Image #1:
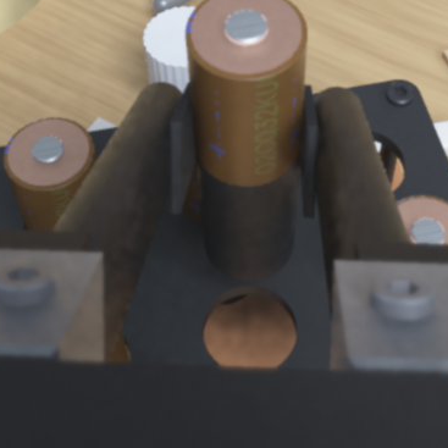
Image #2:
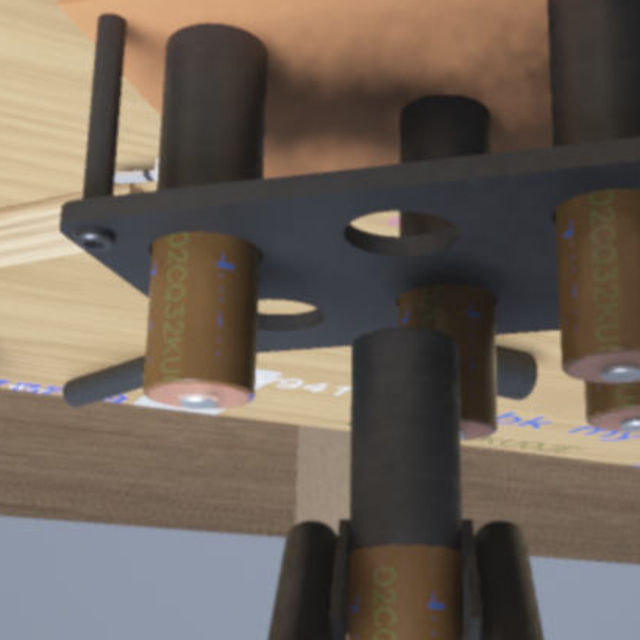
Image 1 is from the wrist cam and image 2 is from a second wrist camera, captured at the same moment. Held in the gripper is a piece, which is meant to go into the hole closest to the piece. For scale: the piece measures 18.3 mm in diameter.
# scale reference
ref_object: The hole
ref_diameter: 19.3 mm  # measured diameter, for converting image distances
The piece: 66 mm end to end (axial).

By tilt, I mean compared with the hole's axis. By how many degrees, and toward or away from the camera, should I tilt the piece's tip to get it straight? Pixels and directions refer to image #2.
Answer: 2 degrees, toward the camera.
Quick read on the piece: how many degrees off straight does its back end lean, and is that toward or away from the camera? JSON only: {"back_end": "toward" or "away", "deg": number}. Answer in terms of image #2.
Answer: {"back_end": "toward", "deg": 2}
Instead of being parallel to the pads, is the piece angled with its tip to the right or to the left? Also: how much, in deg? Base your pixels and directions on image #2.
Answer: 0°
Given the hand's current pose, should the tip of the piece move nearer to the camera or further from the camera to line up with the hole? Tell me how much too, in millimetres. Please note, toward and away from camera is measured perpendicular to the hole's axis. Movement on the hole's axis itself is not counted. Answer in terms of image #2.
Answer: 12.0 mm nearer
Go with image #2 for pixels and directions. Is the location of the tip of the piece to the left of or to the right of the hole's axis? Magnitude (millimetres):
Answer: 0.6 mm right
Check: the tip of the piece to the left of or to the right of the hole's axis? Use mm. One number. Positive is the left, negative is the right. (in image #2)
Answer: -0.6
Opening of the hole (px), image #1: (249,328)
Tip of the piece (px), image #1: (249,240)
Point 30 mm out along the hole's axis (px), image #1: (249,256)
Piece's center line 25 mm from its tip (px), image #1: (248,173)
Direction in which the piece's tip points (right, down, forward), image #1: [0.01, 0.62, 0.78]
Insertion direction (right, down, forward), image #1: [0.01, 0.64, 0.77]
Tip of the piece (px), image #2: (405,344)
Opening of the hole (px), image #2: (402,234)
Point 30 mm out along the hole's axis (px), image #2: (401,412)
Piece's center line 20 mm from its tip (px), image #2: (405,458)
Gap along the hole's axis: 15.1 mm
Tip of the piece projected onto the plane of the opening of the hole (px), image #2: (405,261)
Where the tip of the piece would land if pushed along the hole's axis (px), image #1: (249,275)
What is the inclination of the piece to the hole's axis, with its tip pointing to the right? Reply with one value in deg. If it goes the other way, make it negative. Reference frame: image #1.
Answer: 0
